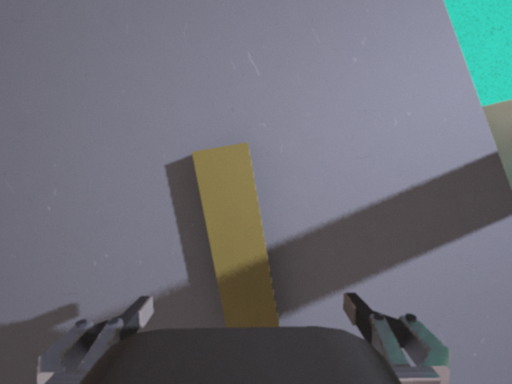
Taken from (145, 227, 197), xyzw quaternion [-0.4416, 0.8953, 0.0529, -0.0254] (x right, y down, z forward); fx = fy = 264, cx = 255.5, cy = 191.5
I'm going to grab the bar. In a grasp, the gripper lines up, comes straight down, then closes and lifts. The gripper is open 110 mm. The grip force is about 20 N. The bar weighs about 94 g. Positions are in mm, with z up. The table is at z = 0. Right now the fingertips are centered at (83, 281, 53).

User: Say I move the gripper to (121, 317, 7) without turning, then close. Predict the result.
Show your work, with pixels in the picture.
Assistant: Open fingertips: (106, 261) and (253, 258)
Their height above the table: 7 mm
Way in: a finger hits the bar at (254, 256).
Answer: A finger hits the bar on the way in.

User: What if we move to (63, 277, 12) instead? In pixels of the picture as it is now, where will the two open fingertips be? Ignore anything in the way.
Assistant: (195, 292) and (345, 289)

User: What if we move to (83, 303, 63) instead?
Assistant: (116, 336) and (316, 333)

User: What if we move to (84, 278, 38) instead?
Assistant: (164, 288) and (338, 285)

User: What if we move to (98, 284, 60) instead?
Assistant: (125, 294) and (326, 290)
